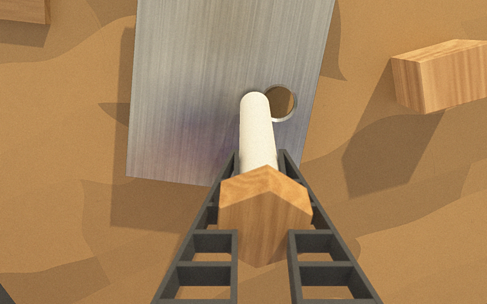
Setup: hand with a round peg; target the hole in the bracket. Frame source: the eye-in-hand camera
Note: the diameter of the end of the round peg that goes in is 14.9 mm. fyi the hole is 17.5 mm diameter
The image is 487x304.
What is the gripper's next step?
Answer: Tilt the round peg's tail end 2° right and 12° up in the image, pivoting on its tip. Move the round peg 1.30 cm right. Then guide it straight in.
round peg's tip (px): (254, 105)
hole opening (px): (278, 103)
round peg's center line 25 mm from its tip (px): (255, 126)
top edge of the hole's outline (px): (278, 86)
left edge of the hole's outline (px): (262, 103)
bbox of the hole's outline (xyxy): [262, 86, 294, 119]
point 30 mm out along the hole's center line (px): (286, 115)
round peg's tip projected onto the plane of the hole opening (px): (253, 103)
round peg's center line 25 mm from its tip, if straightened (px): (258, 115)
